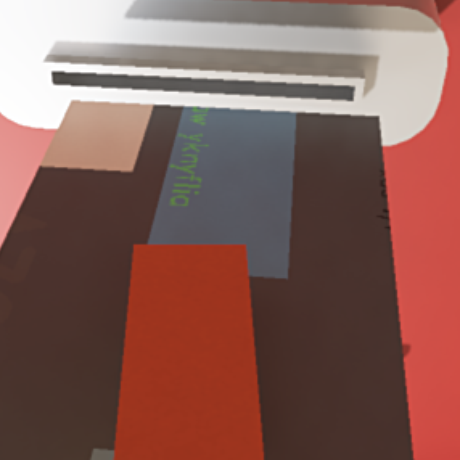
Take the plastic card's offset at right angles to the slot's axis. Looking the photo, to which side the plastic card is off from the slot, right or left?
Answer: Right
